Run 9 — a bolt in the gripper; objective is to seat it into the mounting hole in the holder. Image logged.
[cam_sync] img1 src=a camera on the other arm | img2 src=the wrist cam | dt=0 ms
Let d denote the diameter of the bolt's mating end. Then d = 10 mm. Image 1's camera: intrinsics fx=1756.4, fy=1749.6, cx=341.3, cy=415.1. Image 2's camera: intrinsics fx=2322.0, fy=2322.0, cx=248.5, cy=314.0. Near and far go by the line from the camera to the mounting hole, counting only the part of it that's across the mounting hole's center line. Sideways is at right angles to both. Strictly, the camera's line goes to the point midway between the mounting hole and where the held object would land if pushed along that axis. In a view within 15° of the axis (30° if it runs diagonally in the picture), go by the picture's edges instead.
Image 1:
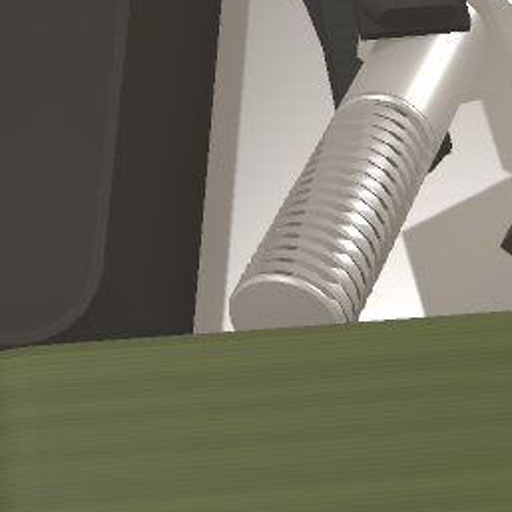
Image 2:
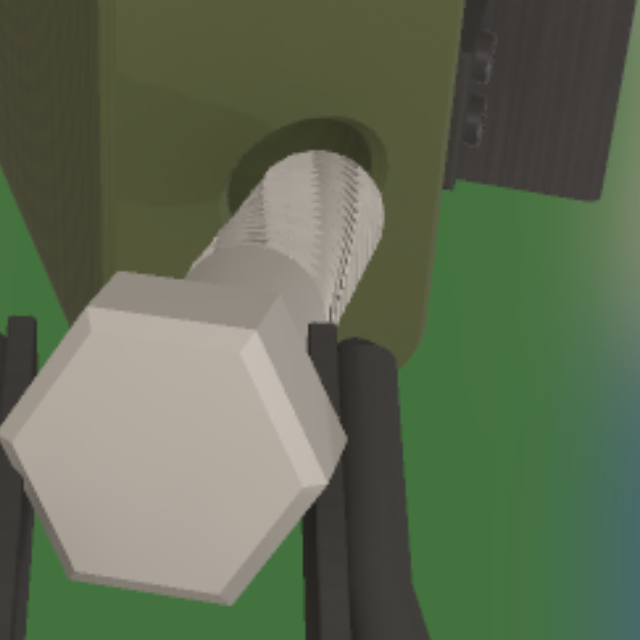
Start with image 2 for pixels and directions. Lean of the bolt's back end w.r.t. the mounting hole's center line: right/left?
left

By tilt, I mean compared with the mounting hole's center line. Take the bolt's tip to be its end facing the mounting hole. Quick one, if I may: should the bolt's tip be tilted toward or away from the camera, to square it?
Toward

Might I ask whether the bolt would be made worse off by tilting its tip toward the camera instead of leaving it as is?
No

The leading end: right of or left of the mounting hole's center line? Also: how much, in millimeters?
right, 0.1 mm
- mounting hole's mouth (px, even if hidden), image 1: (288, 364)
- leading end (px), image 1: (285, 326)
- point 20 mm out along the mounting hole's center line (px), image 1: (264, 124)
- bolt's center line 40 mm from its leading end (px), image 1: (424, 60)
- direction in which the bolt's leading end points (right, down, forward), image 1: [-0.31, 0.66, -0.68]
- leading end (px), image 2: (319, 213)
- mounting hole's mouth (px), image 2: (304, 187)
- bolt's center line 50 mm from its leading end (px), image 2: (165, 449)
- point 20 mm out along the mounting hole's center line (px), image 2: (407, 370)
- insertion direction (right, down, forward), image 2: [-0.34, -0.66, 0.67]
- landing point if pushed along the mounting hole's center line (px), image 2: (304, 187)
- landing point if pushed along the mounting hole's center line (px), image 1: (289, 363)

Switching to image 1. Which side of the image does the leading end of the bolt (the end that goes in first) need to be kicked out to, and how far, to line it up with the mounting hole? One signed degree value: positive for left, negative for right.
-23°
